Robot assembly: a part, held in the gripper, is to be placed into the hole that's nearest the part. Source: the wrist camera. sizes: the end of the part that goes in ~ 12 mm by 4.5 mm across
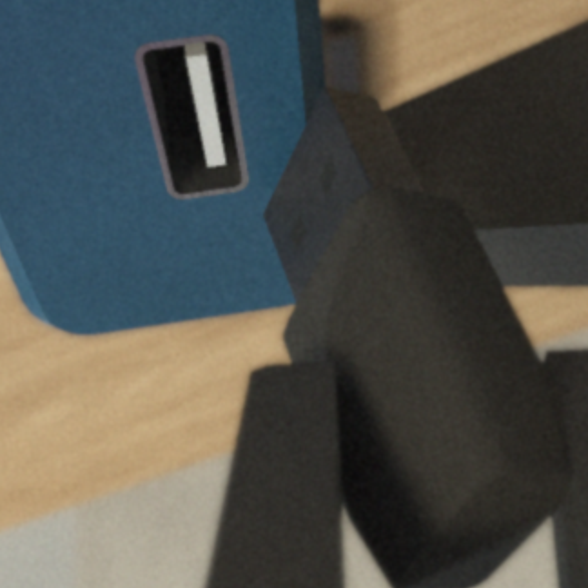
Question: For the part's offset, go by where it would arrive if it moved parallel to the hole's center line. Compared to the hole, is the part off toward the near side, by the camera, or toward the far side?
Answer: Toward the far side, 4 mm.

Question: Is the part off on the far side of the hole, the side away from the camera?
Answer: Yes

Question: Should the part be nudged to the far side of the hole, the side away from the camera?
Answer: No

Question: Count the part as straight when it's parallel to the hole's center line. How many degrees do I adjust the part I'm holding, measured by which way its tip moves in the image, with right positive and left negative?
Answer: 8°

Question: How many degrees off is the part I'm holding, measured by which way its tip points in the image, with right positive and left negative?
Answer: -8°

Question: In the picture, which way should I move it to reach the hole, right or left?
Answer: left

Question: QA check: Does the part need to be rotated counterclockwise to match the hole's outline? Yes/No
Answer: Yes

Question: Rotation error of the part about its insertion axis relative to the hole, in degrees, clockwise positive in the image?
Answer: +29

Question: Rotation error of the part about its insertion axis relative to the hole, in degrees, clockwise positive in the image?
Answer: +29

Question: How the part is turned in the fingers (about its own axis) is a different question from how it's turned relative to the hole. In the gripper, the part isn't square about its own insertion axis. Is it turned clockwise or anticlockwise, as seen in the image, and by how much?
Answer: clockwise, 29°

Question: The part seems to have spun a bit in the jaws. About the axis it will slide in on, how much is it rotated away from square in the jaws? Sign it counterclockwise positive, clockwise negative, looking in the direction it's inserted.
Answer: -29°
